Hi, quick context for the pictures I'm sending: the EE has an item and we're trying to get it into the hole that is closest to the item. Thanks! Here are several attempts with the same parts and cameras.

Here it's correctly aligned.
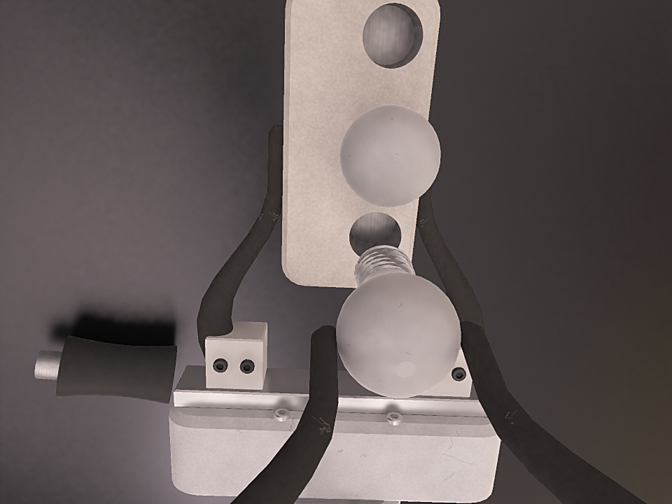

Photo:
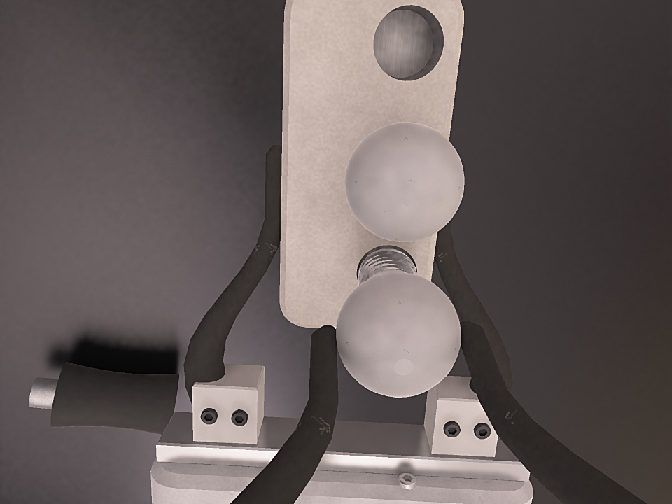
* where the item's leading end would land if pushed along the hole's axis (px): (386,272)

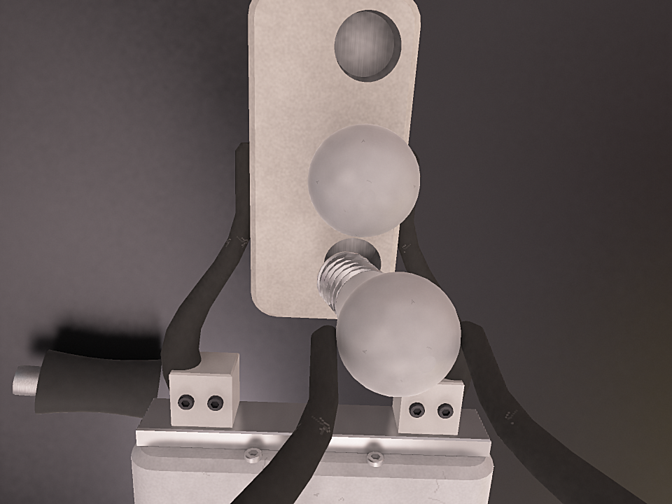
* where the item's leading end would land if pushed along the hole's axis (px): (342,262)

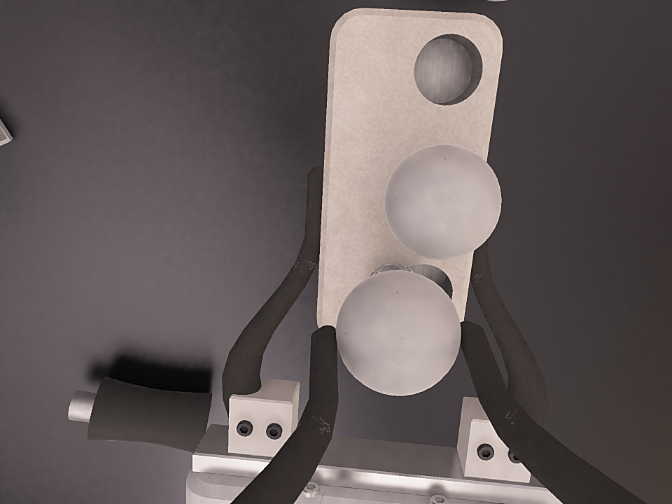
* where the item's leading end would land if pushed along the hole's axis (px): (392,287)

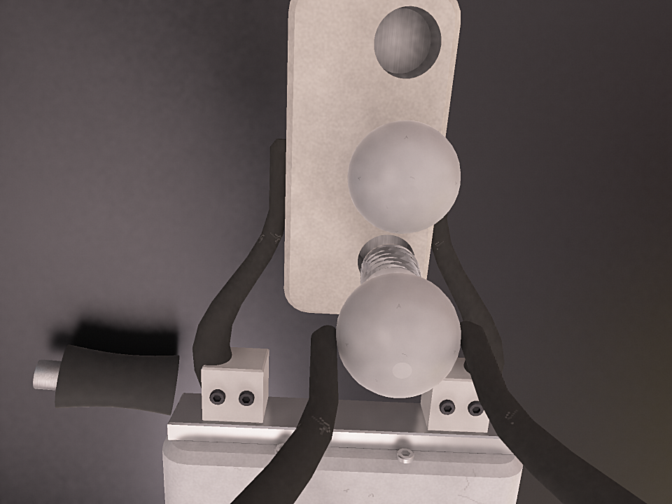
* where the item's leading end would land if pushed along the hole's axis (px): (386,255)

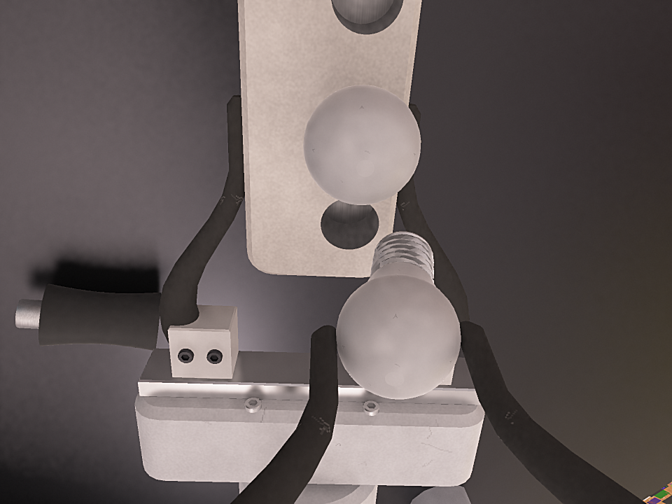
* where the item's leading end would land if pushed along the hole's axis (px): (398,233)
